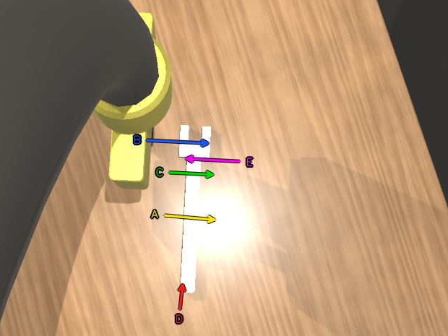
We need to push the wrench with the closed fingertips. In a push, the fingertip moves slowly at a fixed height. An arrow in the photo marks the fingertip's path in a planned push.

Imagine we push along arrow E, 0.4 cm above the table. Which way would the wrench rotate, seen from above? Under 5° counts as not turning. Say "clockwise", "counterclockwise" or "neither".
counterclockwise
